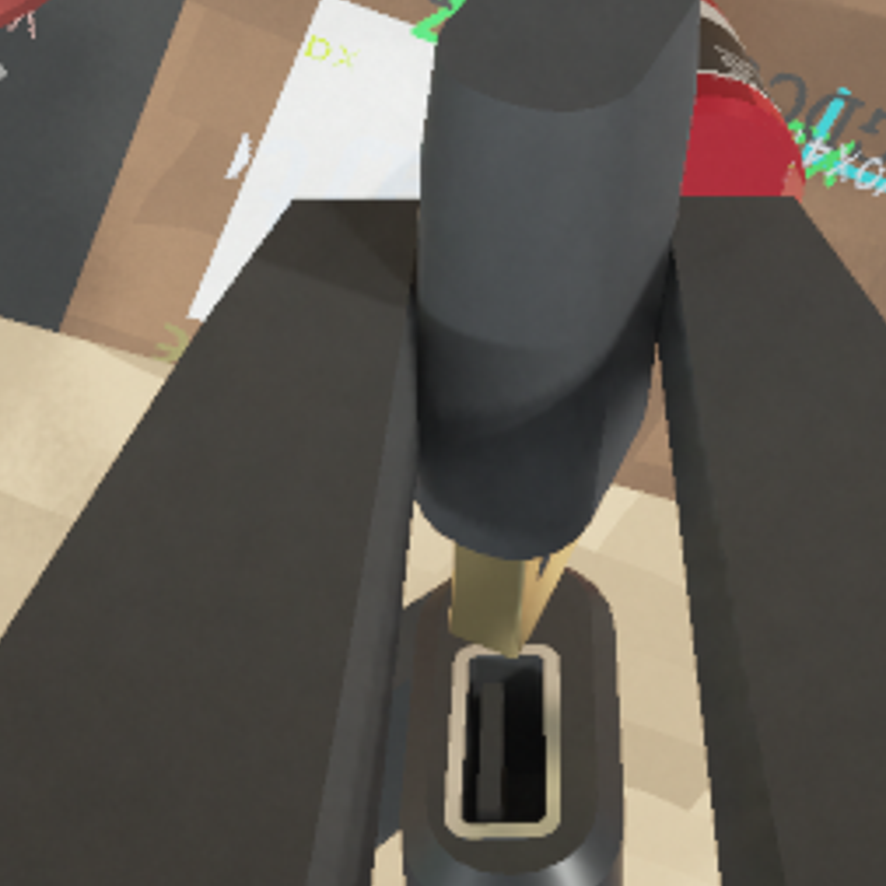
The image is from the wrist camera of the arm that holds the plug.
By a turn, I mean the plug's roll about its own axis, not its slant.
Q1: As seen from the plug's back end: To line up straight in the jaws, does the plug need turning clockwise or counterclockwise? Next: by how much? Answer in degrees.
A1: counterclockwise, 24°

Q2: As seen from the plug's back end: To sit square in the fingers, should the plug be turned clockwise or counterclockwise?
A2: counterclockwise

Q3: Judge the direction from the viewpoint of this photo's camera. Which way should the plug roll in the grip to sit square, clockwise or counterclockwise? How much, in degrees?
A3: counterclockwise, 24°
